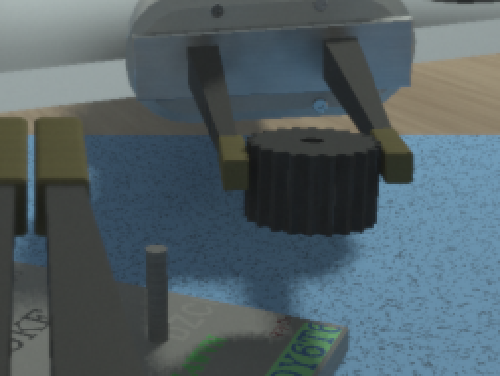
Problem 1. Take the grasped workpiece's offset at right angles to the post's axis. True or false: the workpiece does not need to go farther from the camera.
True
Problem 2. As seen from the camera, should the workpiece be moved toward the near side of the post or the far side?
near
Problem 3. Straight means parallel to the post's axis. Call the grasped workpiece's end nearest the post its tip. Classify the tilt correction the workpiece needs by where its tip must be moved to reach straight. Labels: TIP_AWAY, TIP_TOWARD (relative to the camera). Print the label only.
TIP_AWAY
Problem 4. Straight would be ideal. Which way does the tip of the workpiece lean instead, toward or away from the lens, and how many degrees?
Toward the lens, 3°
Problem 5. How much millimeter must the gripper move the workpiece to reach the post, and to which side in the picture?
37.1 mm to the left
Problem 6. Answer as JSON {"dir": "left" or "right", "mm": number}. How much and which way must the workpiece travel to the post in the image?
{"dir": "left", "mm": 37.1}
